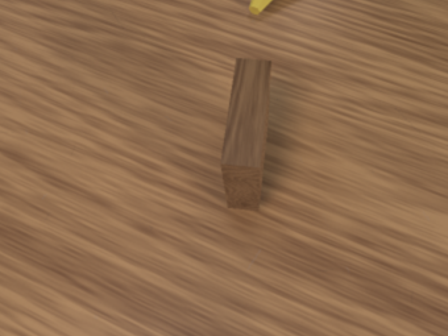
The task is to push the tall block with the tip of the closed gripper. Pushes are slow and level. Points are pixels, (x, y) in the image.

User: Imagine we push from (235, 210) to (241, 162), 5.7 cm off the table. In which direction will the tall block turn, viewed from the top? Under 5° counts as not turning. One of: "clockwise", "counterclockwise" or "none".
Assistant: none
